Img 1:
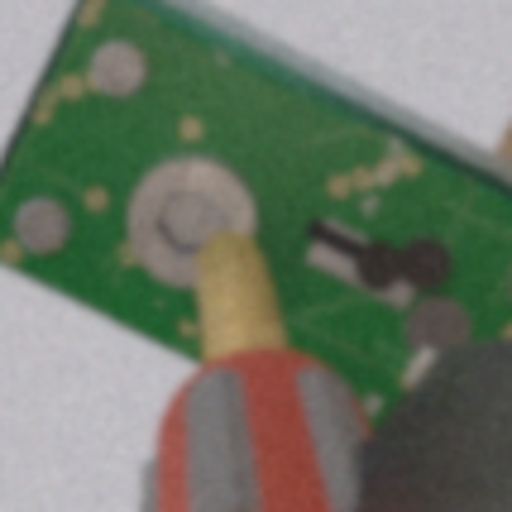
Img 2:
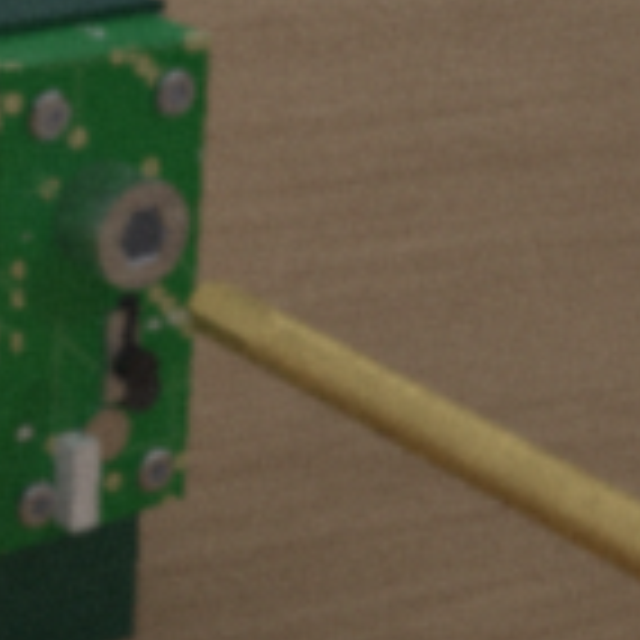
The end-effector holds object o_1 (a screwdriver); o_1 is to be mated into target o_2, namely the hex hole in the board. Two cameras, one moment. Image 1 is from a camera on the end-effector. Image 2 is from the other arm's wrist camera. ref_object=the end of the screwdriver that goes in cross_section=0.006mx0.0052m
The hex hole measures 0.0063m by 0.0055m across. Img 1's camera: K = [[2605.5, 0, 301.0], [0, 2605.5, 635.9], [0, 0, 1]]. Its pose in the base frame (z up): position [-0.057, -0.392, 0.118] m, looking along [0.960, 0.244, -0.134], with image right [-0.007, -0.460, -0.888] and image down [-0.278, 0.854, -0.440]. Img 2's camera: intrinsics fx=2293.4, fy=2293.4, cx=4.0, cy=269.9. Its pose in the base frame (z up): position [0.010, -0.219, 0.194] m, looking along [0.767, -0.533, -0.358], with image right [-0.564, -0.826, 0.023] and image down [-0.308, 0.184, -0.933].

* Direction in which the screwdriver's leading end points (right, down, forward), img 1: [-0.05, -0.28, 0.96]
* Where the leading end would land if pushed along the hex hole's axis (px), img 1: (232, 243)
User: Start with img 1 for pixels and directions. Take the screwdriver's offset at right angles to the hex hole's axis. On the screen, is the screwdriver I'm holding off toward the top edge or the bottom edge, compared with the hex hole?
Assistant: bottom
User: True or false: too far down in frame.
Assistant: True
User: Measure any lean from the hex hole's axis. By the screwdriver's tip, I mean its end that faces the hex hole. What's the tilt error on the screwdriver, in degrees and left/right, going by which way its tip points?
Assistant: 2° left
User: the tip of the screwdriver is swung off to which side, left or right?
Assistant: left
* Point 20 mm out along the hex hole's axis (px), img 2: (267, 295)
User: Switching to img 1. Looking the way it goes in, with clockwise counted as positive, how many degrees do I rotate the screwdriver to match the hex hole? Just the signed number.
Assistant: -10
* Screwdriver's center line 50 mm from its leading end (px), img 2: (578, 507)
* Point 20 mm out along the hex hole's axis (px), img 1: (183, 253)
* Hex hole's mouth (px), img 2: (144, 235)
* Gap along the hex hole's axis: 11 mm
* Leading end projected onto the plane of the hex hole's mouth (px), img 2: (143, 272)
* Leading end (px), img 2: (206, 304)
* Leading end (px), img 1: (229, 259)
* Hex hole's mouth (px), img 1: (191, 224)
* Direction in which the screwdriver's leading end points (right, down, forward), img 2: [-0.58, -0.34, 0.74]
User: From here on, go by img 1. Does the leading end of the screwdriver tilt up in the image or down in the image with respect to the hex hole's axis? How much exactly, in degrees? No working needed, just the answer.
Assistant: 0°
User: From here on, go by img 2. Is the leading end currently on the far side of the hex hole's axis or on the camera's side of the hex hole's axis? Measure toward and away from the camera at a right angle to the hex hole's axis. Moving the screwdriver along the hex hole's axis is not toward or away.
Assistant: Far side
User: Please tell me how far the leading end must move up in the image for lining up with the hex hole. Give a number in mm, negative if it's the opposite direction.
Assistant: 4
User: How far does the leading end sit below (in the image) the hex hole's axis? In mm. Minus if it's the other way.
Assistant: 4
